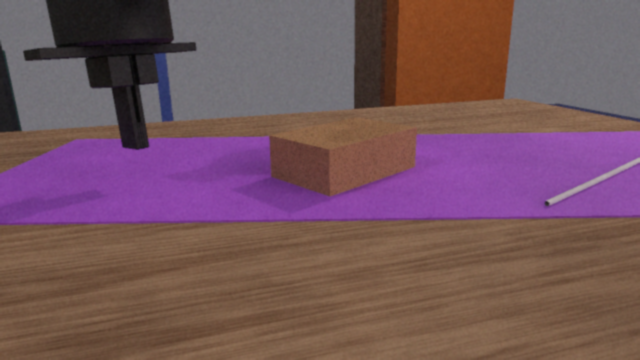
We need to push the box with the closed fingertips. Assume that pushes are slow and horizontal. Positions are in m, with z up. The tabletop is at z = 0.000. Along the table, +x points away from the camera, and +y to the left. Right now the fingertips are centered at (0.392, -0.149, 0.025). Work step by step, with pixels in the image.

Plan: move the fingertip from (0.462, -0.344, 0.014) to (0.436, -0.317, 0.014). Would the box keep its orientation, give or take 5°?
Center of mass: (345, 151)
Path: (405, 136) to (376, 144)
The line of the push goes through the center of mass.
That leaves almost no lever to turn it.
Answer: Yes
